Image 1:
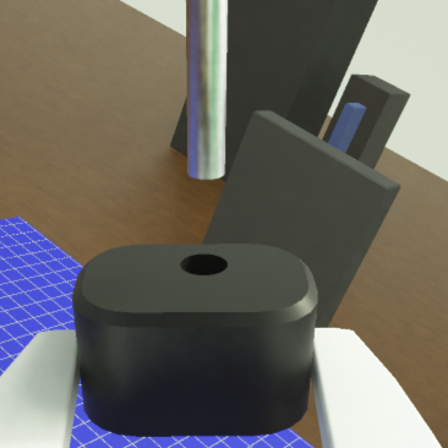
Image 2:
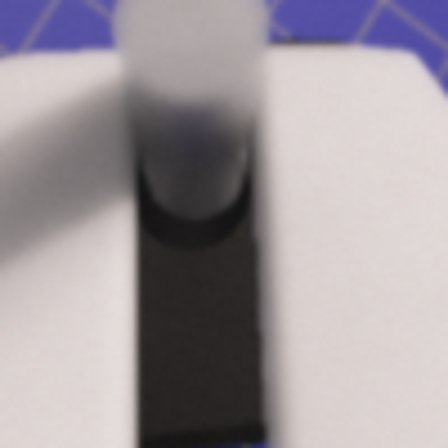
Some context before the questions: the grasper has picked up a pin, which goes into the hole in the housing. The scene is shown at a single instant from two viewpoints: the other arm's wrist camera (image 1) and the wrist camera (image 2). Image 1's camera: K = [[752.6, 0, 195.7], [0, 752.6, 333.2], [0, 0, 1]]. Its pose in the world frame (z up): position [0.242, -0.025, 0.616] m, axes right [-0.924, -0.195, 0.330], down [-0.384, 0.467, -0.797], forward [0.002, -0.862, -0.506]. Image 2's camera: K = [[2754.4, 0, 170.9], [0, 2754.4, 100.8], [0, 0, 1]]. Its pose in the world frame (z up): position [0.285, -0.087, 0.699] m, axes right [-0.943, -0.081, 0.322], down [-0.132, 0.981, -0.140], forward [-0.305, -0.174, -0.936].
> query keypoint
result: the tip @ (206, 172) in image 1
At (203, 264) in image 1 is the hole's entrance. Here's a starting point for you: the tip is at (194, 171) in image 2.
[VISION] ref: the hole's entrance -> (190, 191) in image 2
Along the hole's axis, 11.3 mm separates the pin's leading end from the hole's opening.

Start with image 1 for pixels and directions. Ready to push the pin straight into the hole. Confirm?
Yes. It's lined up and straight, so push it straight in.
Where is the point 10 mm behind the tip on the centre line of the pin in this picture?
(206, 79)
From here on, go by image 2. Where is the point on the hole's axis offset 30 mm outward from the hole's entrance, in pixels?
(187, 125)
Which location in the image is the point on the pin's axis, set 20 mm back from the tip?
(193, 122)
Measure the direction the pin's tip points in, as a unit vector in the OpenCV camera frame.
[0.01, 0.11, 0.99]
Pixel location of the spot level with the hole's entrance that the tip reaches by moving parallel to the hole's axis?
(195, 192)
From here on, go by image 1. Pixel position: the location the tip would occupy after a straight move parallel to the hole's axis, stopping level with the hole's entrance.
(205, 264)
